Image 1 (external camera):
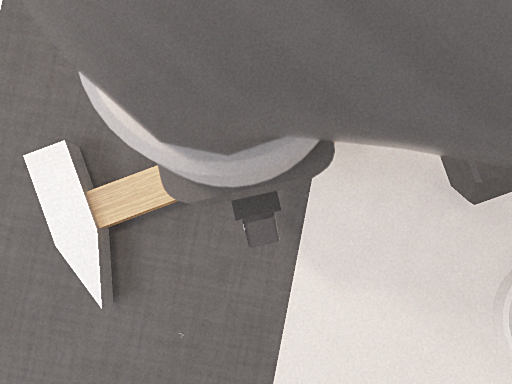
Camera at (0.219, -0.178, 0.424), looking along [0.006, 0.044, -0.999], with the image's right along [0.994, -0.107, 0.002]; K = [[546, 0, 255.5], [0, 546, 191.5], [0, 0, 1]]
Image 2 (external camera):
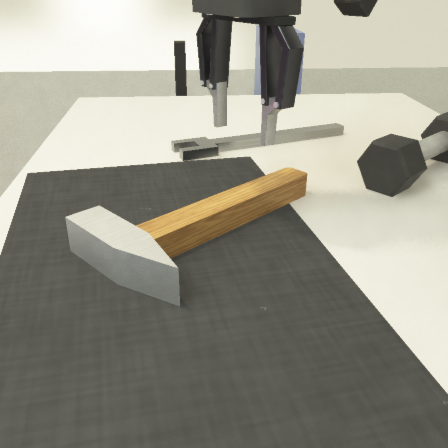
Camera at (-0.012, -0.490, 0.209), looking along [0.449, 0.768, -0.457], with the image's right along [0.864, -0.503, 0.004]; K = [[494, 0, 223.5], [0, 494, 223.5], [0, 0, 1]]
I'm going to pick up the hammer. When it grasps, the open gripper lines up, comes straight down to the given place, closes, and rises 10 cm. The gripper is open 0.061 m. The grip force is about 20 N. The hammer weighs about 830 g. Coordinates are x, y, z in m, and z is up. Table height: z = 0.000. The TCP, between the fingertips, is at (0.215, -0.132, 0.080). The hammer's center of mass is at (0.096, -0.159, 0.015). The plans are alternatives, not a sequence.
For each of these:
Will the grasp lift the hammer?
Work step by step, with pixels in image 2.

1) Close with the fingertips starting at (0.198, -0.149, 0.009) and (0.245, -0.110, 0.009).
Open fingertips: (233, 218) and (254, 193)
Their height above the table: 0.009 m
Way in: a finger hits the hammer at (259, 180).
Answer: No

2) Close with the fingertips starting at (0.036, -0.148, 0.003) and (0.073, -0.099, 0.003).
Open fingertips: (53, 271) and (82, 233)
Their height above the table: 0.003 m
Way in: clear.
The fingers overlap it by 0.028 m from their tips.
They meet a corner or a slope.
That's too steep for friction to hold.
Answer: No
